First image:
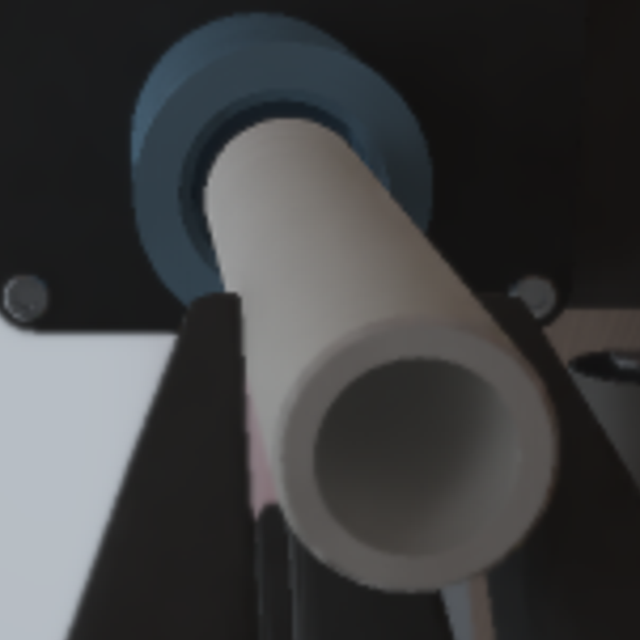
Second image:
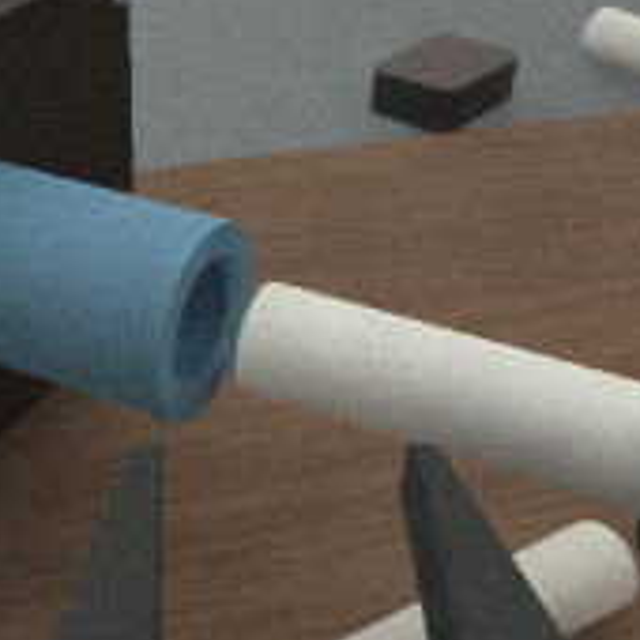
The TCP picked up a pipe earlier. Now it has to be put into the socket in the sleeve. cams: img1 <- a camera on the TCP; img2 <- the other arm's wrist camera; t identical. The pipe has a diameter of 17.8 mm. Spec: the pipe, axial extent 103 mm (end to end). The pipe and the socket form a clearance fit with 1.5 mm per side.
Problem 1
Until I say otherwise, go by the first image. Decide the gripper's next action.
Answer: It's lined up and straight, so guide it straight in.
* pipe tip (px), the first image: [286, 199]
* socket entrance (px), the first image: [283, 193]
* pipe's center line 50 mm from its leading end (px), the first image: [331, 289]
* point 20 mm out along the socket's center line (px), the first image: [297, 222]
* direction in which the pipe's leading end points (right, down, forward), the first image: [0.00, -0.24, 0.97]
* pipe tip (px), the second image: [259, 336]
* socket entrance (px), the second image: [208, 324]
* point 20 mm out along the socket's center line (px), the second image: [320, 357]
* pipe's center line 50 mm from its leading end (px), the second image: [570, 428]
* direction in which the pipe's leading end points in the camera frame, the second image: [-0.87, -0.32, 0.37]
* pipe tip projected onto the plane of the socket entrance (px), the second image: [210, 321]
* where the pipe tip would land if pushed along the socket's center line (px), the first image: [280, 187]
